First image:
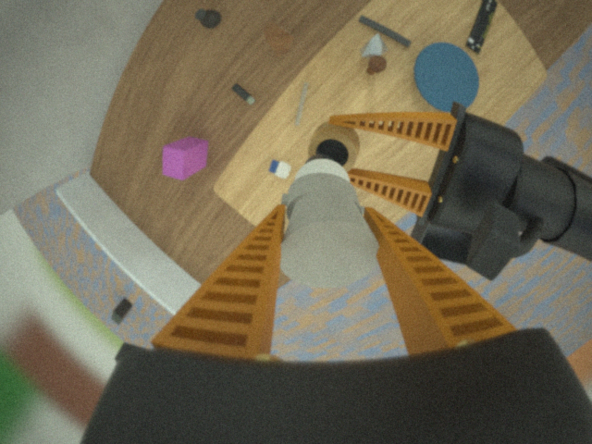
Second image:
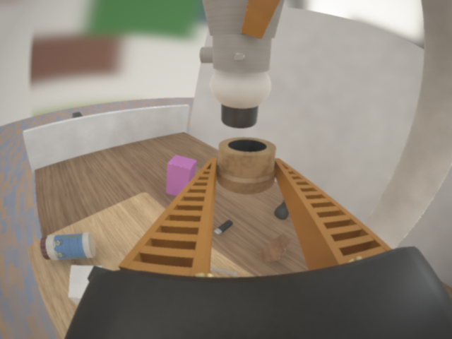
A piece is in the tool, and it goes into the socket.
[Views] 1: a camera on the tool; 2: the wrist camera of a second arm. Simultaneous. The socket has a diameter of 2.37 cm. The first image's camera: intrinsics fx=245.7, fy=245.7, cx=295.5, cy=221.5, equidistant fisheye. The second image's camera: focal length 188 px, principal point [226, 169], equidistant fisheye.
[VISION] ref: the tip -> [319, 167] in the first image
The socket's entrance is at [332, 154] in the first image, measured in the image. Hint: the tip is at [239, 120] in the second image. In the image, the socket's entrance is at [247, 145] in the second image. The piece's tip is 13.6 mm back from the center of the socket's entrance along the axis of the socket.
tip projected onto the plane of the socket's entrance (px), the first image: [323, 159]
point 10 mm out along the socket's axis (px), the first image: [329, 160]
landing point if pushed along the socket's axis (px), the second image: [238, 142]
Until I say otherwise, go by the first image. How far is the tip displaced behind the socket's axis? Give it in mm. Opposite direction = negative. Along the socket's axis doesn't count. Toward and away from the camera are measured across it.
6.1
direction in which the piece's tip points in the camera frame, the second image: [-0.01, 0.77, 0.64]
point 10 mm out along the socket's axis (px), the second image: [248, 128]
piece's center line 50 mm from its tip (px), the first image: [324, 215]
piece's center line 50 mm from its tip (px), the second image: [242, 36]
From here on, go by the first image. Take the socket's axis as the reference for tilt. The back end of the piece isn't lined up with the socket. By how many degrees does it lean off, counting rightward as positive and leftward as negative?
+13°
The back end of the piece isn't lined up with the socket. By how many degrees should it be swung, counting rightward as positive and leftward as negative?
-13°
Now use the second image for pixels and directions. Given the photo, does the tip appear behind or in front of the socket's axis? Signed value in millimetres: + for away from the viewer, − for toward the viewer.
5.4
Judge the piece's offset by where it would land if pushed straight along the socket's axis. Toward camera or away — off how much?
5.4 mm away from the camera.
